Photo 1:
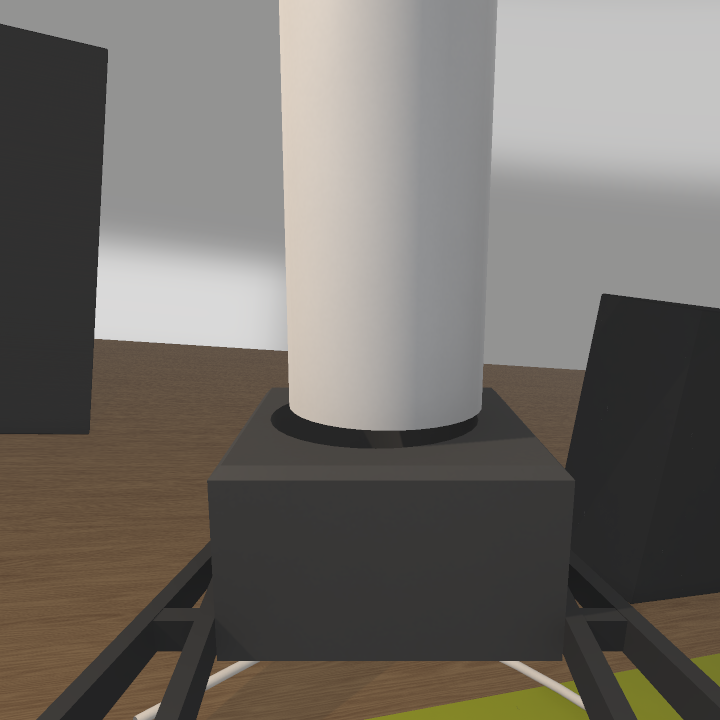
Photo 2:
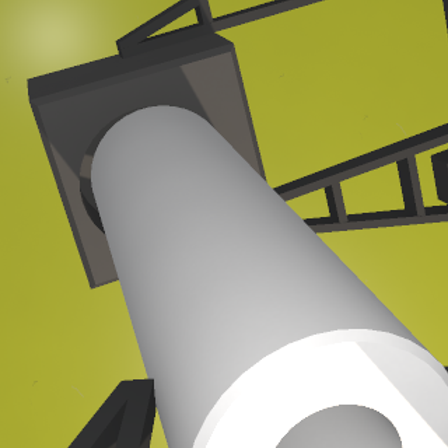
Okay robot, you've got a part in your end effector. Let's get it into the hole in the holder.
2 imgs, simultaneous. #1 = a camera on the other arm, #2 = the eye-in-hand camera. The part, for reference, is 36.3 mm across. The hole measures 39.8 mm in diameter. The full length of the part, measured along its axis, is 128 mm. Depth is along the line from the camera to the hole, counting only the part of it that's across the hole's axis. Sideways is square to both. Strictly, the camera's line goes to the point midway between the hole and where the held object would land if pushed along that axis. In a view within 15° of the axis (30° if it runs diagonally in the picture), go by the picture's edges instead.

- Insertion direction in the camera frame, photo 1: [0.00, 0.98, 0.20]
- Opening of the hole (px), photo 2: (156, 179)
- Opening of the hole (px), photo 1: (374, 415)
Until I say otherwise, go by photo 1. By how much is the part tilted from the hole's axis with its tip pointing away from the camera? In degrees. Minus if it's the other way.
0
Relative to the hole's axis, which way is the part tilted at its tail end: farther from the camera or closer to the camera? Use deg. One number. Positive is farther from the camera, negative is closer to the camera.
0
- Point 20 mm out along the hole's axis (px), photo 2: (169, 202)
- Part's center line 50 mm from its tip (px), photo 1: (386, 124)
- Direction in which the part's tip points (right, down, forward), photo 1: [0.00, 0.98, 0.20]
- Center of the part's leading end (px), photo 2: (161, 173)
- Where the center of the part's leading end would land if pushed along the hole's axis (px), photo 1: (385, 417)
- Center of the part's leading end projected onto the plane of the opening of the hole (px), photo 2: (159, 170)
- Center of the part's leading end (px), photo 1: (385, 402)
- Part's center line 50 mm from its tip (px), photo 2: (201, 241)
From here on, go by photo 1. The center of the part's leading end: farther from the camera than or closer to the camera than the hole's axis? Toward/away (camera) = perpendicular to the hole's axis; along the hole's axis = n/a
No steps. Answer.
Closer
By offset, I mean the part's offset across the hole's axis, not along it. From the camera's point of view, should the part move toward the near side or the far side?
Toward the far side.
